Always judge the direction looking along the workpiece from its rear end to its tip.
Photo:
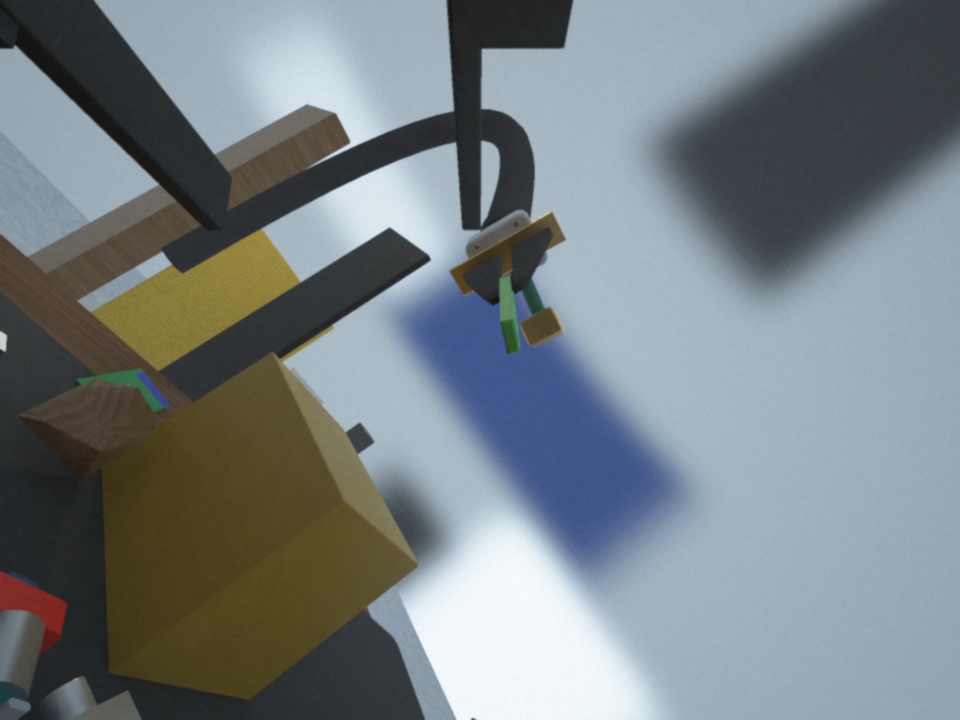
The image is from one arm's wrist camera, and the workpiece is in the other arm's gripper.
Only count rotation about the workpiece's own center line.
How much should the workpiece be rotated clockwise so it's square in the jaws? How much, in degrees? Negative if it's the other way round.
17

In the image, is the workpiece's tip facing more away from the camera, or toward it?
toward

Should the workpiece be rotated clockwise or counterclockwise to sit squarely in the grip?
clockwise
